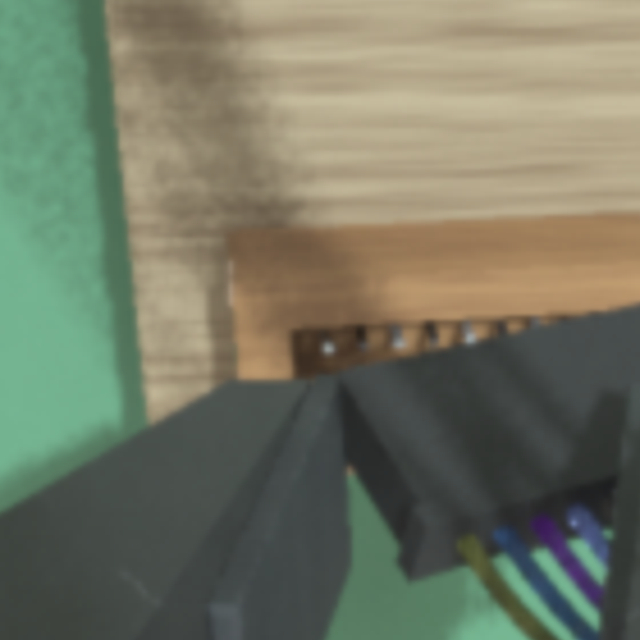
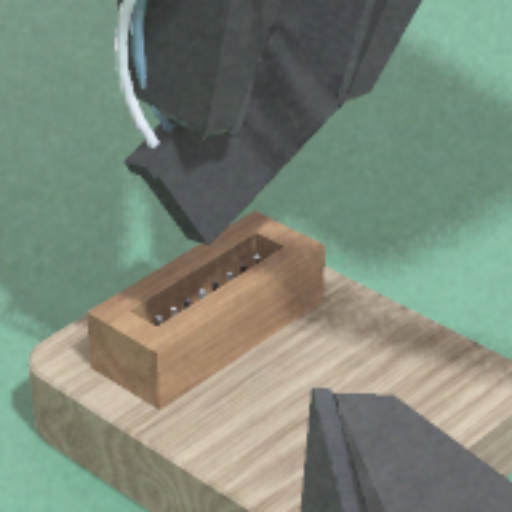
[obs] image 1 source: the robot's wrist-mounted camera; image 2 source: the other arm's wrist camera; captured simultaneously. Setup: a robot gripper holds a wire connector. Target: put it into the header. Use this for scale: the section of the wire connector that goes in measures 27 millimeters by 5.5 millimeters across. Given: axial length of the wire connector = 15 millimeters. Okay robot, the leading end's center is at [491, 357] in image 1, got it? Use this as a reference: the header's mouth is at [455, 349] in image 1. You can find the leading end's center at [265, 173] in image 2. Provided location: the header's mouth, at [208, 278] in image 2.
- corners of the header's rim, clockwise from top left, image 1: [289, 328], [614, 310], [612, 369], [293, 389]
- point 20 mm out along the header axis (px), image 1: [489, 470]
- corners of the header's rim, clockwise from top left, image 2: [129, 310], [256, 232], [284, 246], [157, 326]
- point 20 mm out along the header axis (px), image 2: [206, 158]
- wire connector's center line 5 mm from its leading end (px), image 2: [246, 145]
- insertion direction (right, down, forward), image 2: [0.05, 0.74, 0.67]
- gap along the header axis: 22.0 mm
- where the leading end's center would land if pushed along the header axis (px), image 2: [263, 307]
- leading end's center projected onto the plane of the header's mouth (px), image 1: [452, 231]
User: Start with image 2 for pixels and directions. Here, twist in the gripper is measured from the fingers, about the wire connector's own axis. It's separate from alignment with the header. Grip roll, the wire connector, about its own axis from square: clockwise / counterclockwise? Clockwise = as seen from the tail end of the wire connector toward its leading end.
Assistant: clockwise
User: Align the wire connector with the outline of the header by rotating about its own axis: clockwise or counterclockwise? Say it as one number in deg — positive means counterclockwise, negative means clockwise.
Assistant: 7
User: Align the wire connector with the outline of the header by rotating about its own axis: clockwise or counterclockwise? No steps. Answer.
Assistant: counterclockwise
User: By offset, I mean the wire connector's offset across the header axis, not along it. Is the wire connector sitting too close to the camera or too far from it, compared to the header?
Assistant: Too close
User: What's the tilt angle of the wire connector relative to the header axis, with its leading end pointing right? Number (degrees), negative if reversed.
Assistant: 31
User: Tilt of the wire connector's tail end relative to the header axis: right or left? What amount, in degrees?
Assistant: left, 31 deg
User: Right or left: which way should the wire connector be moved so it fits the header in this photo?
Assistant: left
